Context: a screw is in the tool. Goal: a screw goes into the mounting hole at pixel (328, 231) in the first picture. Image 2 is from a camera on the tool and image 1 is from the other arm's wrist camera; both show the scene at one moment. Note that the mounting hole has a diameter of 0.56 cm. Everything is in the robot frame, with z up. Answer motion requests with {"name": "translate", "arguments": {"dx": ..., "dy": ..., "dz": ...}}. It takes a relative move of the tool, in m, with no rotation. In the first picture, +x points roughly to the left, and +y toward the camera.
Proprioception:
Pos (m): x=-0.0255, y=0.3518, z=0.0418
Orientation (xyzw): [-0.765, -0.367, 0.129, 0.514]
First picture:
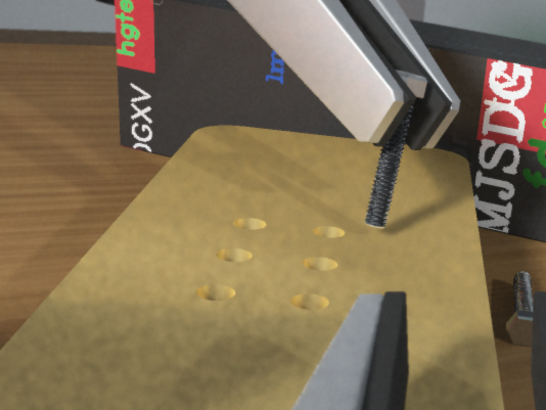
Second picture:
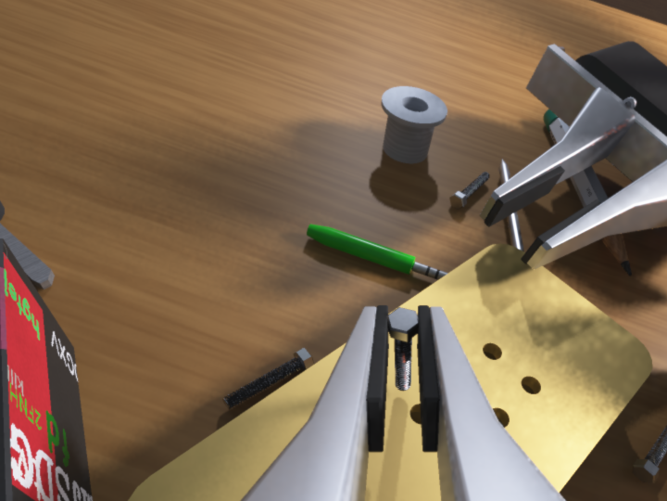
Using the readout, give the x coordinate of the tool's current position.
-0.0255 m

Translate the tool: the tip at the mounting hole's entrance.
{"name": "translate", "arguments": {"dx": 0.0080, "dy": -0.0010, "dz": -0.0026}}

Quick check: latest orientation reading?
[-0.765, -0.367, 0.129, 0.514]
